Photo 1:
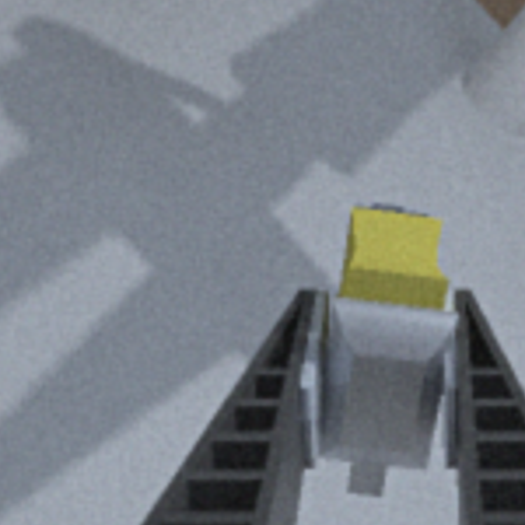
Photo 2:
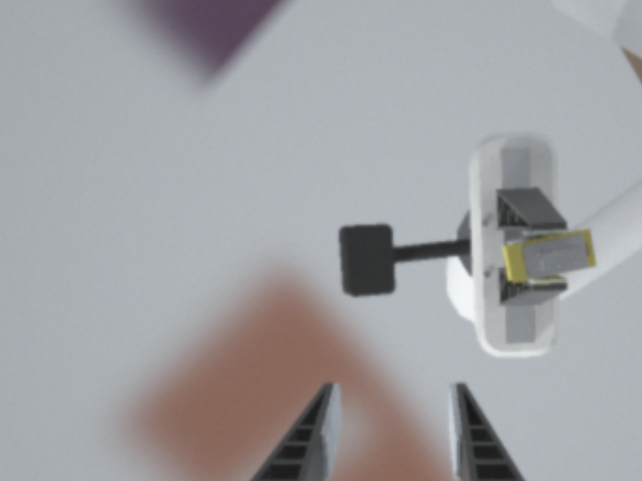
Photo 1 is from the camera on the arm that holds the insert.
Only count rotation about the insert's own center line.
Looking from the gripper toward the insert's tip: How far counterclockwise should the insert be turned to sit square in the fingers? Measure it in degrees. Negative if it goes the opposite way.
9.3
